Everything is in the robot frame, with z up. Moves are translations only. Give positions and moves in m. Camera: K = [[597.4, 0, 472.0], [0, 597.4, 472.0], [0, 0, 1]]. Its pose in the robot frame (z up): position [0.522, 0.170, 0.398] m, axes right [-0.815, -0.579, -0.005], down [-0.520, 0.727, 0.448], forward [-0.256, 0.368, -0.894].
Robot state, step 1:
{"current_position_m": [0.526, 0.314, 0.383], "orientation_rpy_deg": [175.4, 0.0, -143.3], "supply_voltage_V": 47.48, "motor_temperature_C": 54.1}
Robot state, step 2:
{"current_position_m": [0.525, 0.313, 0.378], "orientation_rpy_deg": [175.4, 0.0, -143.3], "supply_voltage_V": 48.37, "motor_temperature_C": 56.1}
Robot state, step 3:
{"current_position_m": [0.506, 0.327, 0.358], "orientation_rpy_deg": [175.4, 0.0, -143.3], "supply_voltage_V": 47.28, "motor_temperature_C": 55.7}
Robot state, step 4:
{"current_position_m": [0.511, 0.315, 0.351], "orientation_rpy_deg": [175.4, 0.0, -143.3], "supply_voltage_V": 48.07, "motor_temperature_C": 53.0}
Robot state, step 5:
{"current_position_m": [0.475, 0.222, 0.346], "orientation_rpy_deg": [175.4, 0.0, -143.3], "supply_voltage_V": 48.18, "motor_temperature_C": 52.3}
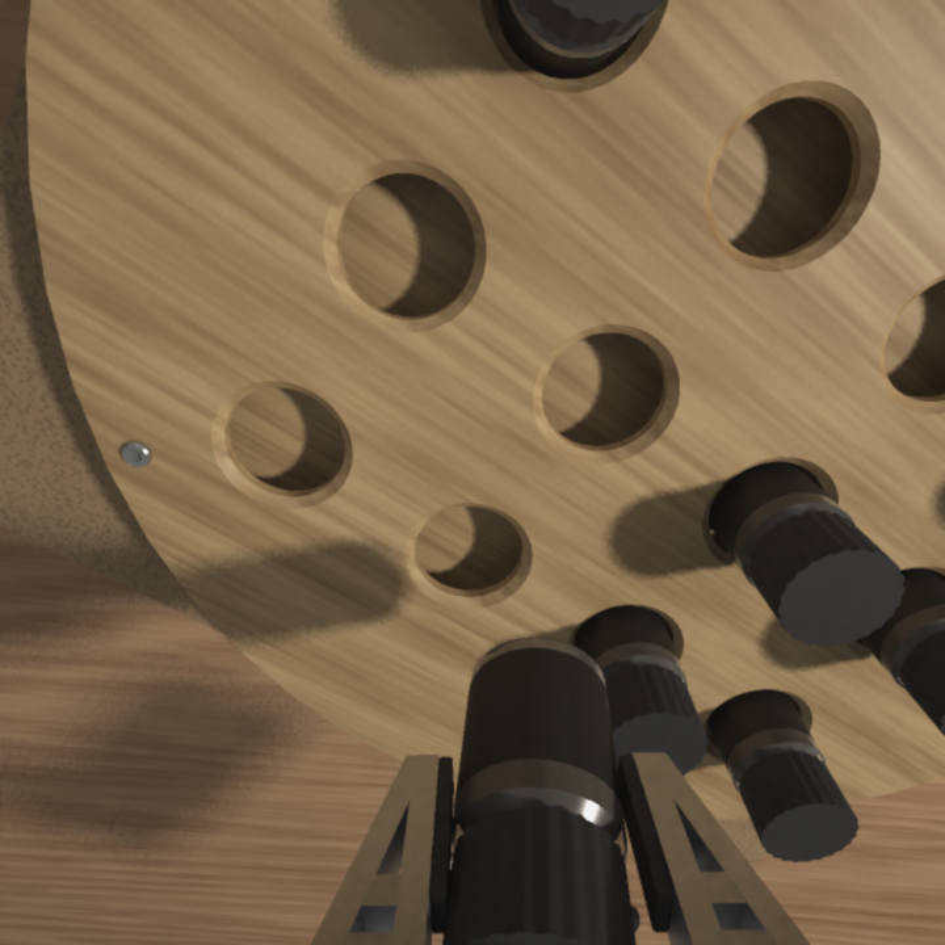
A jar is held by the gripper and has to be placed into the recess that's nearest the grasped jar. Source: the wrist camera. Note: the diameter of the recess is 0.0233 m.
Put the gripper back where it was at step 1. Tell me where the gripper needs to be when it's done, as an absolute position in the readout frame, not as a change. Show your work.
Now at [0.475, 0.222, 0.346]
Move by [0.051, 0.092, 0.037]
x: 0.475 + 0.051 = 0.526
y: 0.222 + 0.092 = 0.314
z: 0.346 + 0.037 = 0.383
Final answer: [0.526, 0.314, 0.383]
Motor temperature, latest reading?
52.3 C
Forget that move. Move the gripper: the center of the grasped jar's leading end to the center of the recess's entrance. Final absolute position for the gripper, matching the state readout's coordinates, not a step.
[0.484, 0.229, 0.311]
